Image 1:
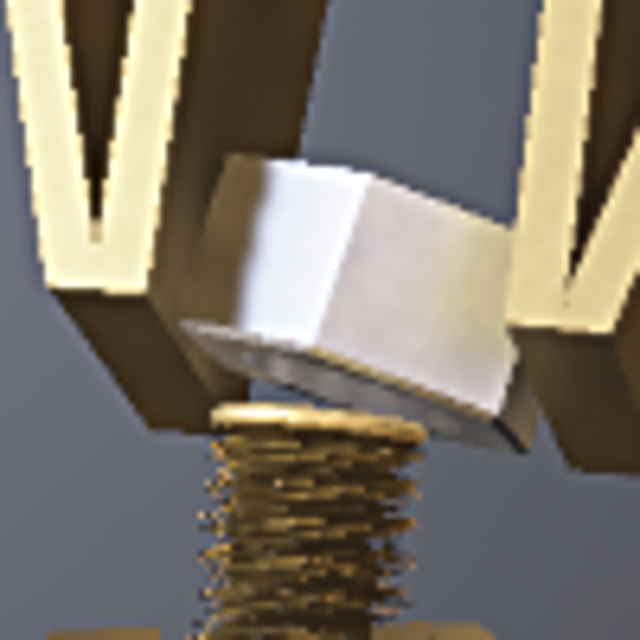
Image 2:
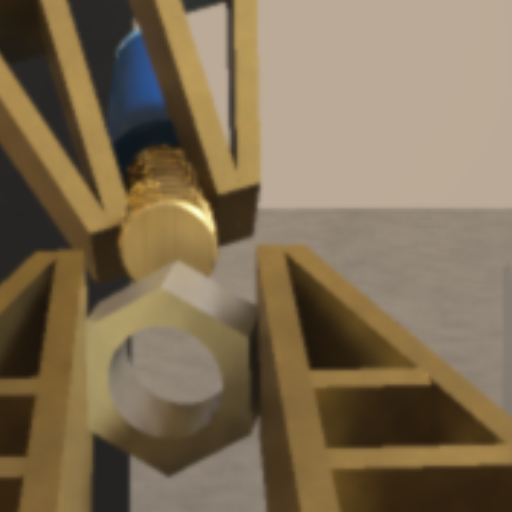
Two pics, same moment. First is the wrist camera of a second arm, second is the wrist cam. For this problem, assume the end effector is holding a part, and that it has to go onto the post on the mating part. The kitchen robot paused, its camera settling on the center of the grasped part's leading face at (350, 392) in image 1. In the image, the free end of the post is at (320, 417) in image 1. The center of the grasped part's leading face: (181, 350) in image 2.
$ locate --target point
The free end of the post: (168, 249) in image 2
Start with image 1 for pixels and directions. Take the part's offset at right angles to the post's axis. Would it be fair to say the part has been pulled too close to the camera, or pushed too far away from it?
pushed
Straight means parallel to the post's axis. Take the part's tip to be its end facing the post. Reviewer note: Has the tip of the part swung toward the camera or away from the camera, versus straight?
The tip has swung 2.0° toward the camera.
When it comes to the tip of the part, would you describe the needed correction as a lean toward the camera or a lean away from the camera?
Away
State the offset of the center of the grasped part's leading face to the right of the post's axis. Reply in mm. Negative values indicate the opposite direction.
1.0
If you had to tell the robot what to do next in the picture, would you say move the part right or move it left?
I'd say move it left.
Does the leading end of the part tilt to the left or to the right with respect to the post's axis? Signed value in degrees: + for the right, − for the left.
-12.7
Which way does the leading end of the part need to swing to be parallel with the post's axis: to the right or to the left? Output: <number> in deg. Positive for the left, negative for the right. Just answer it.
-12.7
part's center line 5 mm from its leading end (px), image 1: (392, 266)
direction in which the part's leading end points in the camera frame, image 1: [-0.32, 0.92, -0.20]
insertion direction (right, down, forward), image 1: [-0.11, 0.98, -0.18]
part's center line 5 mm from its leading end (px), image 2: (169, 373)
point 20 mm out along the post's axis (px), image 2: (172, 313)
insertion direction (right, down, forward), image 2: [0.01, -0.04, 1.00]
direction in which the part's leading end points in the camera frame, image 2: [0.22, -0.13, 0.97]
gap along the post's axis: 1.7 mm
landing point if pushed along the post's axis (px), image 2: (180, 344)
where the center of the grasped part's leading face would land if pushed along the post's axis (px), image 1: (345, 437)
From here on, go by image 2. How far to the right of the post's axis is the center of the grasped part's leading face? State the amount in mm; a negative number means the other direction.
1.0
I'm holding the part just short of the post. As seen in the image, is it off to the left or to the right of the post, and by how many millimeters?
To the right, 1.0 mm
